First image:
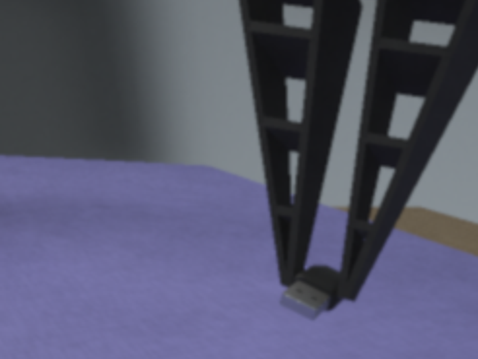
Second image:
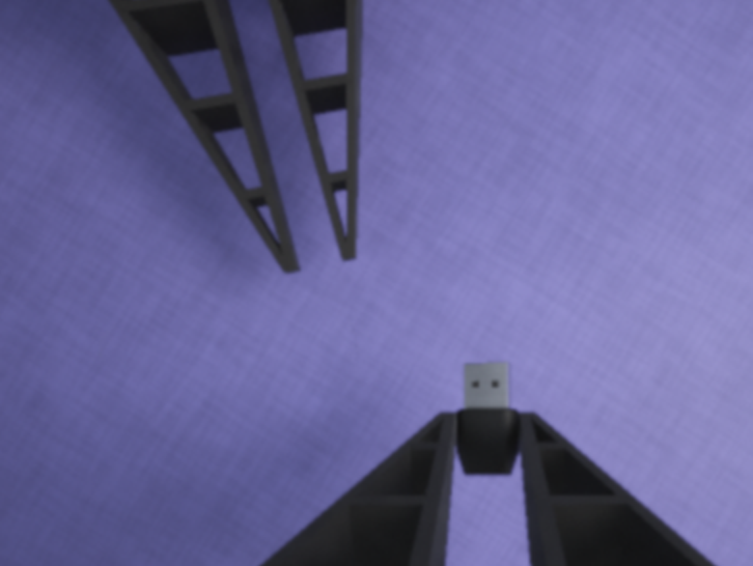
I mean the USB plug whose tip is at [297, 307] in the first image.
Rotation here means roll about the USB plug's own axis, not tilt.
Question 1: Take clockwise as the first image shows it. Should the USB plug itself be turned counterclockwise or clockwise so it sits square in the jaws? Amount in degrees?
16° counterclockwise
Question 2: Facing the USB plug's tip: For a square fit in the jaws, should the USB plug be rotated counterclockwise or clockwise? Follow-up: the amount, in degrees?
16° counterclockwise
